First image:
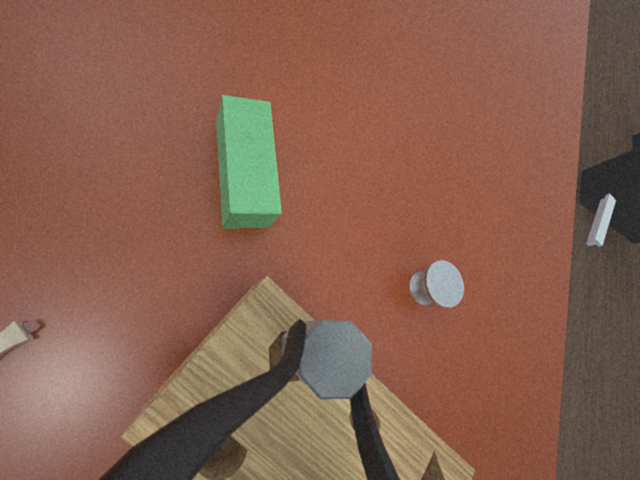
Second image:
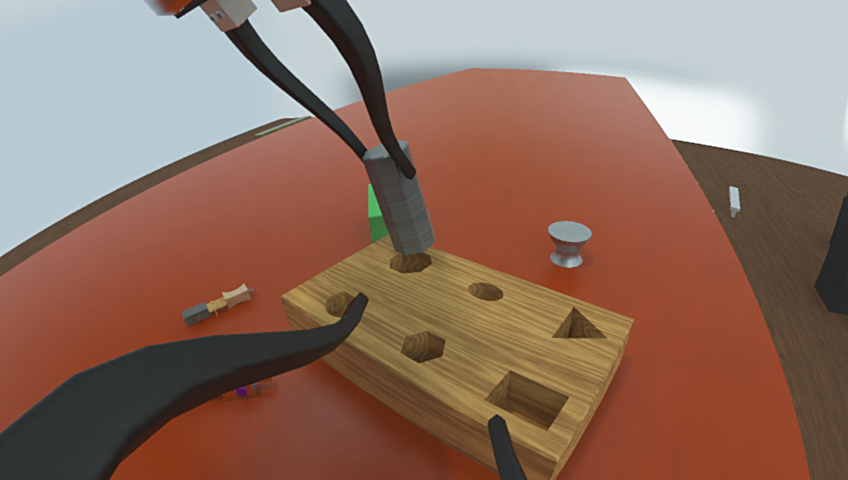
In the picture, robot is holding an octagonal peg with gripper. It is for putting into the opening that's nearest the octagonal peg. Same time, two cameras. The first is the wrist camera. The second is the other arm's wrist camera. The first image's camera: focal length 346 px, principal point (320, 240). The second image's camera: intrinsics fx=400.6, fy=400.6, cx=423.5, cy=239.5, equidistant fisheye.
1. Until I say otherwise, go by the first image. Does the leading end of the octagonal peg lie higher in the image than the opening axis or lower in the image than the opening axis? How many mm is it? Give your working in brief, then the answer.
Tip at (306, 347), opening at (292, 355)
Gap along the axis ≈ 9.0 mm
Pushed straight in, it lands at (299, 347)
Its miss has a component of 9.0 px toward the top of the picture
Scale that way ≈ 2.25 px/mm
Offset = 9.0 / 2.25 = 4.0 mm
Answer: Higher, 4.0 mm

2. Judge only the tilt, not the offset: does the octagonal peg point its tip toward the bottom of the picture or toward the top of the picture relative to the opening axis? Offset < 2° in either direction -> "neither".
Up

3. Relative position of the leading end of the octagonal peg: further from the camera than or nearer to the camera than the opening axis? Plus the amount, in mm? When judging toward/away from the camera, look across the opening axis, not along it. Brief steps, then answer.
The first image: tip at (306, 347), opening at (292, 355)
The second image: tip at (415, 243), opening at (410, 261)
Let g be the gap along the axis, d the offset away from the first image's camera, and s the offset downward in the first image
s ≈ -4.0 mm
In the first image it looks 5.7 mm out along the axis: 0.32 g + 0.95 d + 0.03 s = 5.7
In the second image it looks 9.5 mm out along the axis: 0.85 g - 0.08 d - 0.52 s = 9.5
Solving: g = 9.0 mm, d = 3.1 mm
Answer: Further, 3.1 mm

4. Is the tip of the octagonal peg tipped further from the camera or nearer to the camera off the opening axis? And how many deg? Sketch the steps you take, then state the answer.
Tip at (306, 347)
50 mm back along its center line: (332, 357)
If it were straight, that would be at (362, 349)
The difference has a component of 27.7 px nearer to the camera
At about 2.83 px/mm, that's 27.7 / 2.83 = 9.8 mm
Its back end leans asin(9.8 / 50) = 11° that way, so its tip points further from the camera
Answer: Further, 11°
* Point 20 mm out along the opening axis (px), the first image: (308, 357)
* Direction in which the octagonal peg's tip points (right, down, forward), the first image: [-0.20, 0.23, 0.95]
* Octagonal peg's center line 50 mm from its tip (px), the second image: (388, 158)
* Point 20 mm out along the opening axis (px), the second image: (407, 228)
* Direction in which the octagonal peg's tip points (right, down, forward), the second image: [0.26, 0.82, 0.50]
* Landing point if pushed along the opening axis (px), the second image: (416, 257)

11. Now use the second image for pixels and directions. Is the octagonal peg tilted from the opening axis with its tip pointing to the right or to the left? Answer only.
Right

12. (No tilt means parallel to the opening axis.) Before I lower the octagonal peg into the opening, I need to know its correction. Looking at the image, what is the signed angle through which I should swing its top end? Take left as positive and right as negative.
-12°
